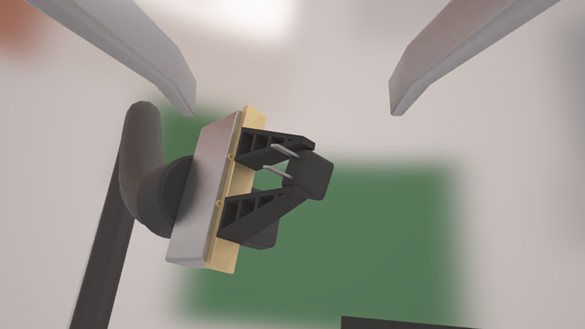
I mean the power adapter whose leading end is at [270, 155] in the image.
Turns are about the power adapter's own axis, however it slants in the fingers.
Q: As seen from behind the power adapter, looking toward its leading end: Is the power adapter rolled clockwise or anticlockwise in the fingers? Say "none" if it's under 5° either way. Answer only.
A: Anticlockwise
